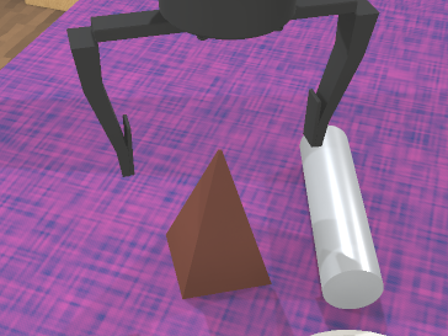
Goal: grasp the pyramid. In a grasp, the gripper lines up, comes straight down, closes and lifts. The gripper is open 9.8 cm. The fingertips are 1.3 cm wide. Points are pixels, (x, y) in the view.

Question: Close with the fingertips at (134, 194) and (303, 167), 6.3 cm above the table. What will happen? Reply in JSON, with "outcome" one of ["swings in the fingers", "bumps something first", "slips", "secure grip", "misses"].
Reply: {"outcome": "secure grip"}
